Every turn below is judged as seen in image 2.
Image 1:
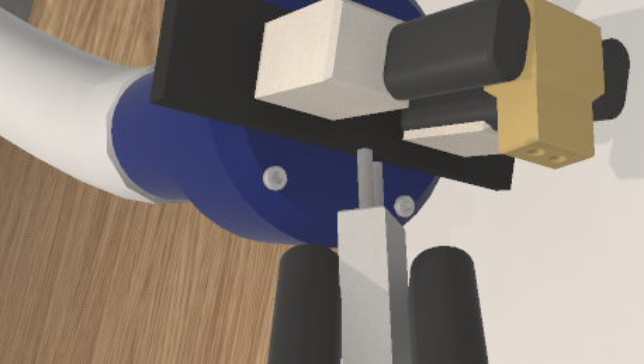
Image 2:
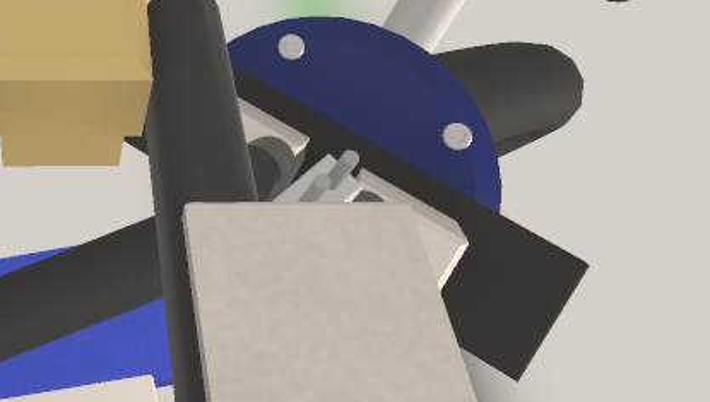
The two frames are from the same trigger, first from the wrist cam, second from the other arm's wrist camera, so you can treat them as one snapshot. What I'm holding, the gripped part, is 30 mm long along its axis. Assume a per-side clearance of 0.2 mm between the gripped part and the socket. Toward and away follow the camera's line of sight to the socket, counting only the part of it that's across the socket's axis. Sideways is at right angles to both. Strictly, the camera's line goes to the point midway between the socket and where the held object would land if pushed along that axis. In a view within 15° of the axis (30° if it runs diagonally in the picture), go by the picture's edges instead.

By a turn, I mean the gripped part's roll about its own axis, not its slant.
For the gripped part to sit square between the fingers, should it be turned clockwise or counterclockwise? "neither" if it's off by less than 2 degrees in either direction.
Counterclockwise
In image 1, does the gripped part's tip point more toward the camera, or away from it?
Away
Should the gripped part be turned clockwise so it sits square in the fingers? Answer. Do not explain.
No
